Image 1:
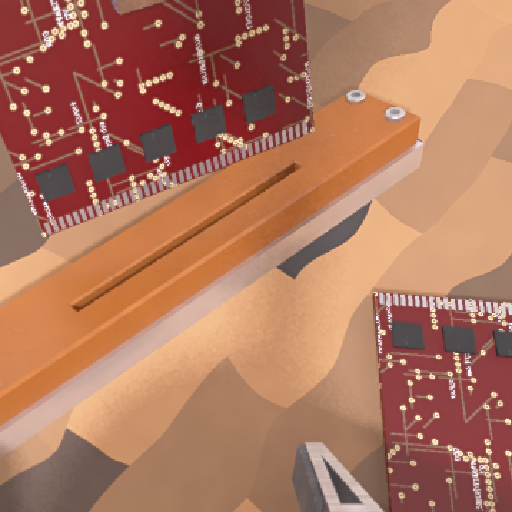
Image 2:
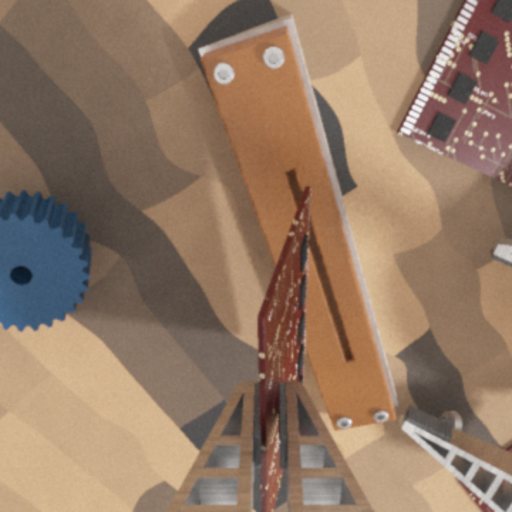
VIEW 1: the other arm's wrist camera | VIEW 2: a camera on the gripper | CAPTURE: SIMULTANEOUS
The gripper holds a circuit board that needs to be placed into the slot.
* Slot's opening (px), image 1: [193, 230]
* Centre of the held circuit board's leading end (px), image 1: [180, 183]
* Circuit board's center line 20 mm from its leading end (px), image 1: [163, 113]
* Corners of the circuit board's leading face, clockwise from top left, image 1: [48, 232], [305, 132], [308, 134], [50, 235]
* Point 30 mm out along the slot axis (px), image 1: [180, 137]
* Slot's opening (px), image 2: [322, 275]
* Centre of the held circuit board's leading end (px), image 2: [304, 294]
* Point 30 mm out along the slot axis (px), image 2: [324, 326]
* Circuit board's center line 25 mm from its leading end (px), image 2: [291, 341]
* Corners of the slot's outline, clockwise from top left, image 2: [285, 173], [294, 171], [353, 359], [345, 361]
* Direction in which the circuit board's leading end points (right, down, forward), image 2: [0.20, -0.56, 0.80]
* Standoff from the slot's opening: 12 mm
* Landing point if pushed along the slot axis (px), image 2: [304, 275]
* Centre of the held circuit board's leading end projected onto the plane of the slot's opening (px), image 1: [185, 217]
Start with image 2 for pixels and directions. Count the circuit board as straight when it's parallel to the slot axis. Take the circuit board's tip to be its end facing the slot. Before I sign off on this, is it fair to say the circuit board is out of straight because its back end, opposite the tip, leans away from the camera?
Yes
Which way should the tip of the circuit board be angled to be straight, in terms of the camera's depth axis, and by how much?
Away from the camera, 2°
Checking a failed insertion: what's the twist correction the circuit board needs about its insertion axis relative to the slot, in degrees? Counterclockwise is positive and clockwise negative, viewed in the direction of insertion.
18°
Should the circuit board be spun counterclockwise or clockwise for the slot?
Counterclockwise
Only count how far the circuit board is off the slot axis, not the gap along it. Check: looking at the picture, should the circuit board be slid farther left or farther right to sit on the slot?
Farther right
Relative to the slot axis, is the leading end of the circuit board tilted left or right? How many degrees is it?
9° right
